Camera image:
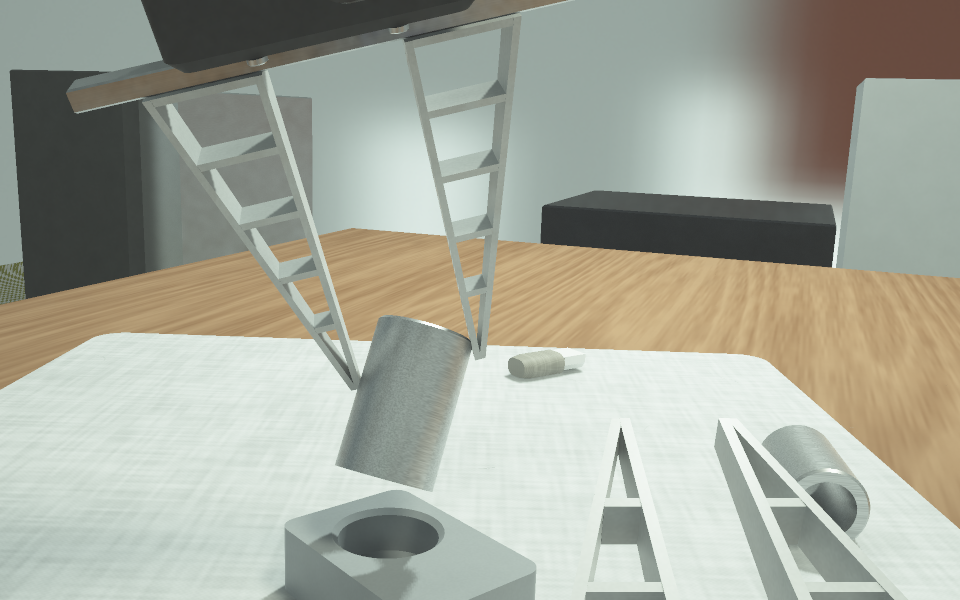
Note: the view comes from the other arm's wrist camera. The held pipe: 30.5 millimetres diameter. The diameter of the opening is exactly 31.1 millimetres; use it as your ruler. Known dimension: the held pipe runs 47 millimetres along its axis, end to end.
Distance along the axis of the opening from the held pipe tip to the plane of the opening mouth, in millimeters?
18.4 mm
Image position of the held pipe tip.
[383, 478]
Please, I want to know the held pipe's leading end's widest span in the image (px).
101
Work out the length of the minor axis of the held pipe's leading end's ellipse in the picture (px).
2
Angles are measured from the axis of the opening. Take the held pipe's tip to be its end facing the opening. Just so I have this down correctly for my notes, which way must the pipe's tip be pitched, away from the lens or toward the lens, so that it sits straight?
Away
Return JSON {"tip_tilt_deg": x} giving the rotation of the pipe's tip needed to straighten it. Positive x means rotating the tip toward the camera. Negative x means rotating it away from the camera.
{"tip_tilt_deg": -22}
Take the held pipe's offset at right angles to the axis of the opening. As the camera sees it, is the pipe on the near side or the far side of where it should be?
the near side
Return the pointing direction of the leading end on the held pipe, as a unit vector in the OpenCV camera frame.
[-0.26, 0.95, -0.20]
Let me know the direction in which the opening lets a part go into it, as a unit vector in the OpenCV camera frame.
[-0.03, 0.98, 0.20]
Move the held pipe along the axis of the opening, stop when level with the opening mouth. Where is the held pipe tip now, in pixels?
[382, 535]
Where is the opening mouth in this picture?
[388, 531]
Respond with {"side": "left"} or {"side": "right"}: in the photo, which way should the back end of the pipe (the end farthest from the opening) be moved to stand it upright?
{"side": "left"}
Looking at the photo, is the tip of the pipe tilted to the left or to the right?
To the left.
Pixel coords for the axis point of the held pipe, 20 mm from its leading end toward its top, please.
[402, 414]
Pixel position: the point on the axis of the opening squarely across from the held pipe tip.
[389, 475]
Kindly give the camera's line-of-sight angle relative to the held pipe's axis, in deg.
89
